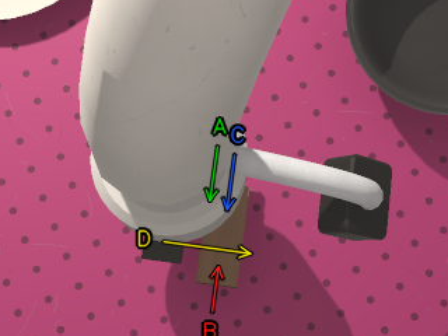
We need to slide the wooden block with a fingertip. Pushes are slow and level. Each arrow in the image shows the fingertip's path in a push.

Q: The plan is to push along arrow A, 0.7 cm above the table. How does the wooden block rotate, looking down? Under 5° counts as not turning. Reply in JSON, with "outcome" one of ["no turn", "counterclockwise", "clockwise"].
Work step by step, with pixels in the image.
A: The push goes from [217, 146] to [209, 200].
In the image, it goes mostly down.
The center of mass is at [223, 235].
The push's line passes left of the center of mass.
Pushing down, left of the center of mass, turns it counterclockwise.
Answer: {"outcome": "counterclockwise"}
